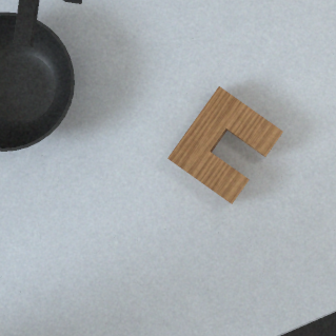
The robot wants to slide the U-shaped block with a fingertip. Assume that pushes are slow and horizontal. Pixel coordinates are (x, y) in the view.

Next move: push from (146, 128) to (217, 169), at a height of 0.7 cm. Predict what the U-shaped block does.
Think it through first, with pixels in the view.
In the view, it goes mostly right.
The center of mass is at (223, 143).
The push's line passes below the center of mass.
Pushing right, below the center of mass, turns it counterclockwise.
Answer: It slides, and turns counterclockwise by about 45° (seen from above).
